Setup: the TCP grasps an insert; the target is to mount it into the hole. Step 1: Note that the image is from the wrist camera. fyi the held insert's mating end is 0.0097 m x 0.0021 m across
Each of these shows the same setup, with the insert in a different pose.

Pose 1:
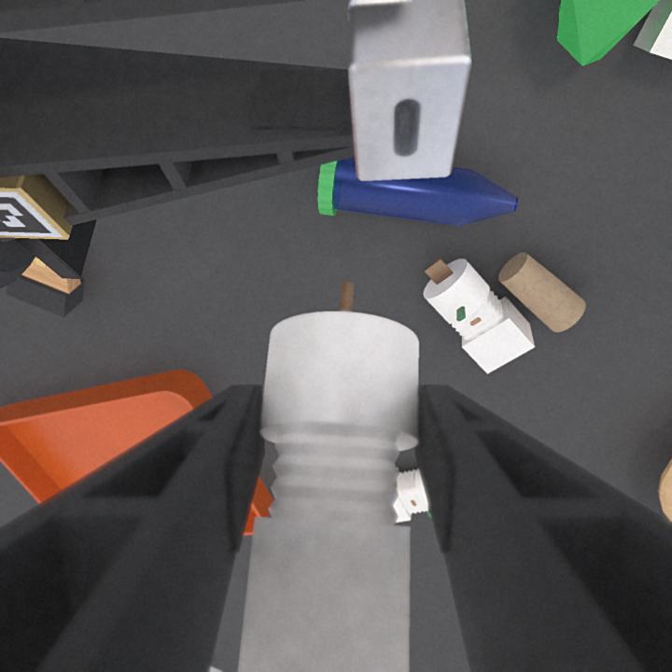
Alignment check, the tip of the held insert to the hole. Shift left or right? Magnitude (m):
0.0098 m right
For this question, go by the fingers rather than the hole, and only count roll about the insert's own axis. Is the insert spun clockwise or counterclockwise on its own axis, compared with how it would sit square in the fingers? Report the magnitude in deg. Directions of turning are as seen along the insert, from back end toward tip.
0°
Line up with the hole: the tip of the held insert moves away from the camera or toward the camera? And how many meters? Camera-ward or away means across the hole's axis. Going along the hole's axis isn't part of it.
0.0270 m toward
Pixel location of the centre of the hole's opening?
(406, 129)
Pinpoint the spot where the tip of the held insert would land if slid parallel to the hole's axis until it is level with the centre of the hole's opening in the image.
(346, 236)

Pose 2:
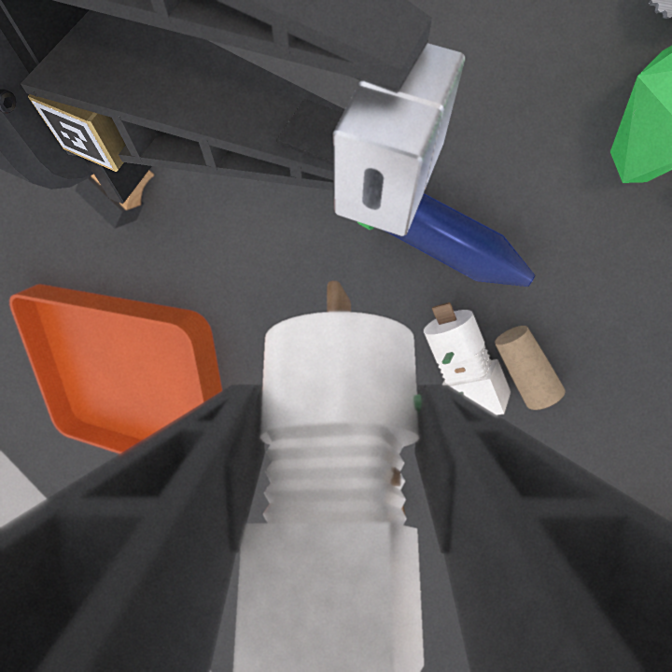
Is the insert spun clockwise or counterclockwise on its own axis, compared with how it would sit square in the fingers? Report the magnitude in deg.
15° counterclockwise
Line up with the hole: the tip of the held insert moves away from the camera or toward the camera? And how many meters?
0.0089 m toward
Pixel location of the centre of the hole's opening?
(372, 190)
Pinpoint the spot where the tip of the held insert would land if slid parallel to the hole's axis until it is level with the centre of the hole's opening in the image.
(371, 220)

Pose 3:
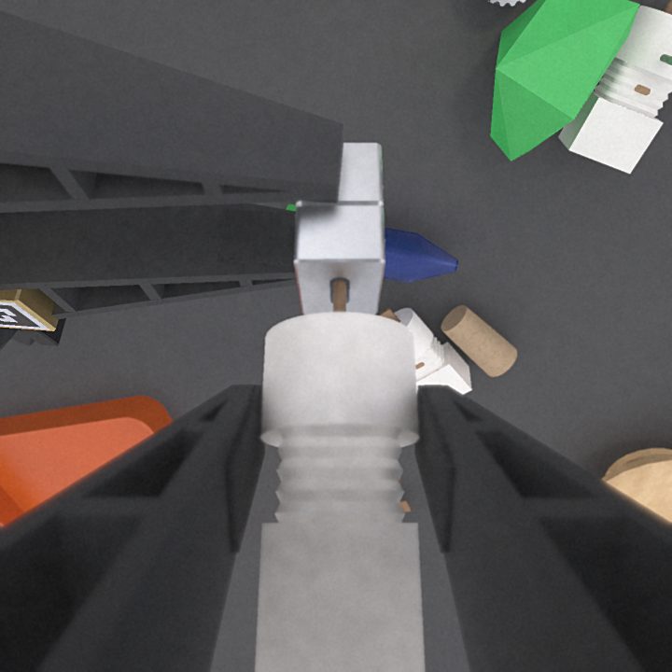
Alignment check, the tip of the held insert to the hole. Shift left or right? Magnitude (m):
0.0000 m
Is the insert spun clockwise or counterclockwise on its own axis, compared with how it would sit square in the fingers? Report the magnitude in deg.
0°
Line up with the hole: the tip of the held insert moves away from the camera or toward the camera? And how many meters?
0.0000 m
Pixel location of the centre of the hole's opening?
(339, 291)
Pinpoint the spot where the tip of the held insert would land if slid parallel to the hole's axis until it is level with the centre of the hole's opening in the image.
(339, 291)
